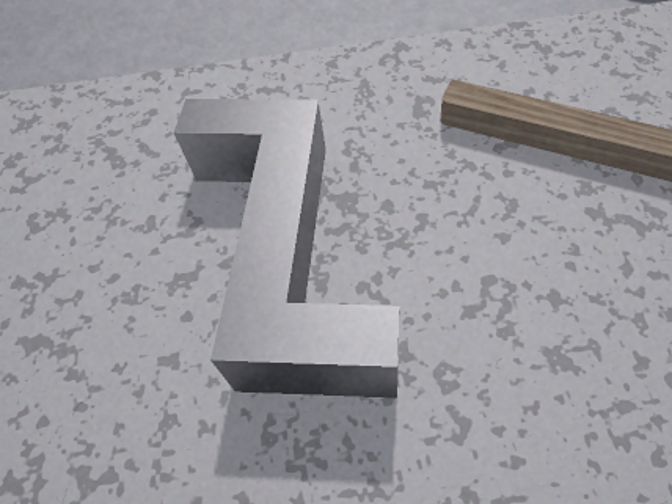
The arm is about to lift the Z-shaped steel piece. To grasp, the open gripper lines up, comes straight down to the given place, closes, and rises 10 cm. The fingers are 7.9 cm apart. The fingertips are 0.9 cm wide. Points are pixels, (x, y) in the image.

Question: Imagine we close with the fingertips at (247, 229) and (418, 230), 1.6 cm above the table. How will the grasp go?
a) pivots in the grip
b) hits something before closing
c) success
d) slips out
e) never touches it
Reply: c
